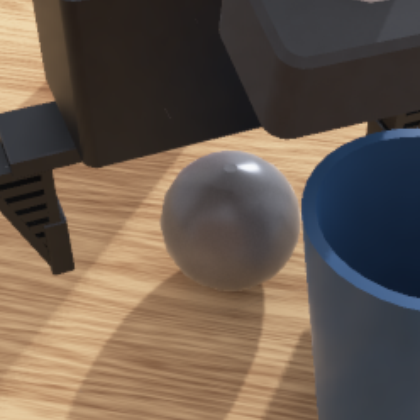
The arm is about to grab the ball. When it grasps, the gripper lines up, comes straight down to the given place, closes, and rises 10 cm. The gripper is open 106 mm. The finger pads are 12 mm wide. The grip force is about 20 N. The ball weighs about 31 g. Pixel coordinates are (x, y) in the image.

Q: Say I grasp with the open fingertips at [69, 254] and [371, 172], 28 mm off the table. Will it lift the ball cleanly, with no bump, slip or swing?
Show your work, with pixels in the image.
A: Way in: clear.
The fingers overlap it by 18 mm from their tips.
Width at the pads: 44 mm
Once gripped, the pads press on it about 10° from head-on.
Weight: about 31 g
Center of mass: [230, 221], 1 mm horizontally from the middle of where it's gripped
The pads can hold that.
Answer: Yes.
